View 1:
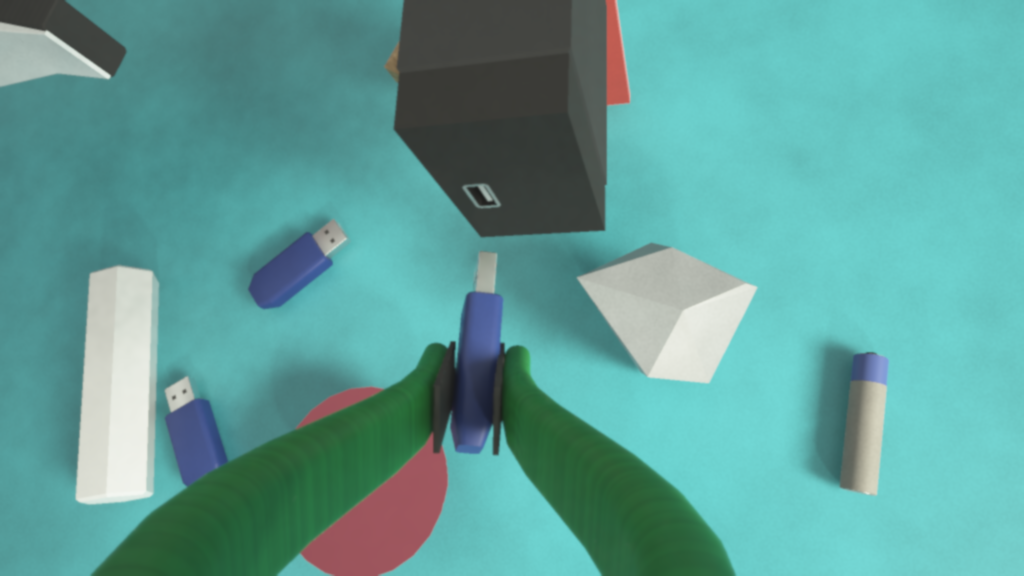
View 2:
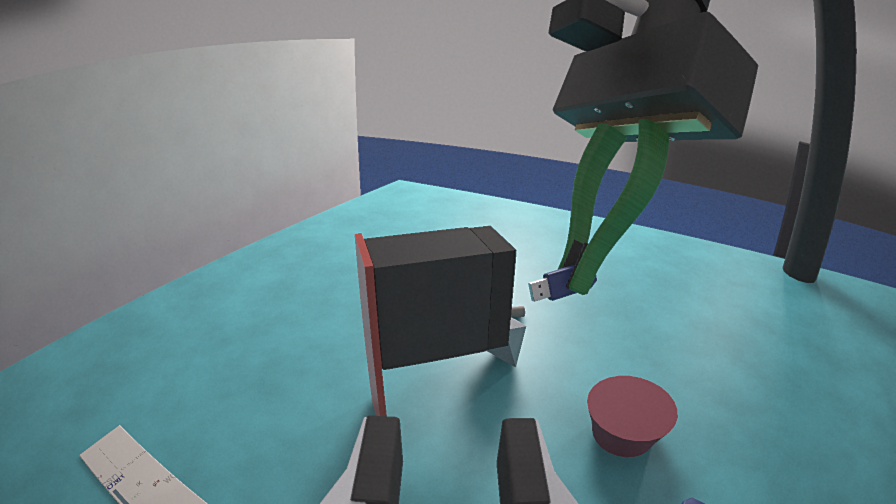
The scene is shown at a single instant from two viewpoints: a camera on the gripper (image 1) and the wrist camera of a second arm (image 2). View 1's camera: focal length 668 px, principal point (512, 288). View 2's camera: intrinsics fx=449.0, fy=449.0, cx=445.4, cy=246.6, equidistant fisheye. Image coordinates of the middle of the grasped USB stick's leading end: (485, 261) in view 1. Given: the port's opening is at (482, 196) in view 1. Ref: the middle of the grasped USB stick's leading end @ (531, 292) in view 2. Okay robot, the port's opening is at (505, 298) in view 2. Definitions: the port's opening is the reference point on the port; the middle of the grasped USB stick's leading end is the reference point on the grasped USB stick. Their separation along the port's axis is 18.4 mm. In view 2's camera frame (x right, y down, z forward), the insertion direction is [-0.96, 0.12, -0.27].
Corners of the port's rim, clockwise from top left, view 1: (465, 186), (484, 185), (497, 205), (479, 206)
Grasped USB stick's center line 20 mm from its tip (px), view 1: (479, 335)
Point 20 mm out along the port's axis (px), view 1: (477, 267)
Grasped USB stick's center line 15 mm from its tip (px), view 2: (551, 286)
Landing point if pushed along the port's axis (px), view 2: (504, 297)
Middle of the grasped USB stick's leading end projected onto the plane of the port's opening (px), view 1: (489, 195)

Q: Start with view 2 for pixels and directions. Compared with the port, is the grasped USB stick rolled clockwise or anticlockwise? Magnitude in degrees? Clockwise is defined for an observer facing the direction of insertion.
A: Clockwise, 23 degrees

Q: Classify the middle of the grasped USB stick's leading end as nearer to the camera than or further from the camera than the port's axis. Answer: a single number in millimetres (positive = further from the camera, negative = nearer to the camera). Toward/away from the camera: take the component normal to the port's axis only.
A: 1.6

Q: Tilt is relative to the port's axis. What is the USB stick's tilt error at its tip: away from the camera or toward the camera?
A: The tip is off by 4° away from the camera.

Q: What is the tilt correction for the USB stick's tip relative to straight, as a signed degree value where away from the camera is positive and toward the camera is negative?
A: -4°

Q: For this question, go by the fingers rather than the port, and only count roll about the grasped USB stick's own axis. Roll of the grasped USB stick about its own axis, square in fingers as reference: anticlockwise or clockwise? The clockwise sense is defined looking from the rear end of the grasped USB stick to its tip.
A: Clockwise

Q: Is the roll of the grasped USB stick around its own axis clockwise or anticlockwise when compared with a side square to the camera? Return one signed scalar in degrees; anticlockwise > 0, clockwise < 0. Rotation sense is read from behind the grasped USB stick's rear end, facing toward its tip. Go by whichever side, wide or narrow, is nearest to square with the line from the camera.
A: 13
